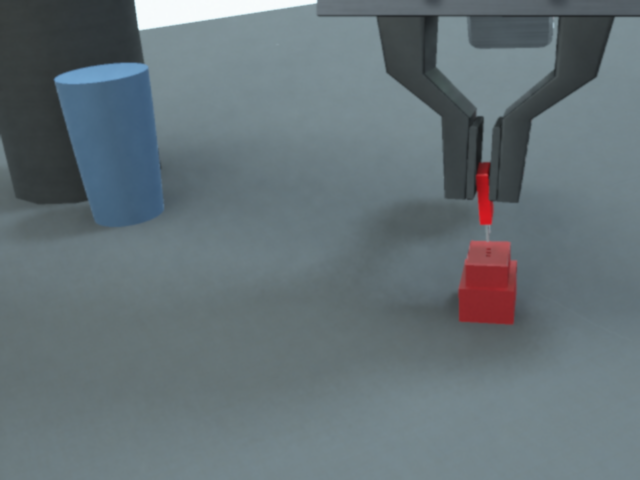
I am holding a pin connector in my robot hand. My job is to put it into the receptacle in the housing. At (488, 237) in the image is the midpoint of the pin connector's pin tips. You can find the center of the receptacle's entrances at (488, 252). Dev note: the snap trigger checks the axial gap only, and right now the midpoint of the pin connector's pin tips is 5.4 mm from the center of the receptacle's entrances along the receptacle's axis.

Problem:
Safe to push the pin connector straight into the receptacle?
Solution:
No. Swing the pin connector's tail end 4° right and 8° away from the camera, pivoting on its tip. Then guide it straight in.
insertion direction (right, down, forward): [0.09, 0.91, 0.39]
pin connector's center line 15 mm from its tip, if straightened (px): (488, 193)
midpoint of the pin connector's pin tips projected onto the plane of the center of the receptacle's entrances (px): (488, 252)
